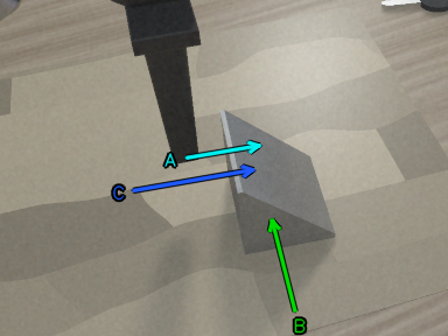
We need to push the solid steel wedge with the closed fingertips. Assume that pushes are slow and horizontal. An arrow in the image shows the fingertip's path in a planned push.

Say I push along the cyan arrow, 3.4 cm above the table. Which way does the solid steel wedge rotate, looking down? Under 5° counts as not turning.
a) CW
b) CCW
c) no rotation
a
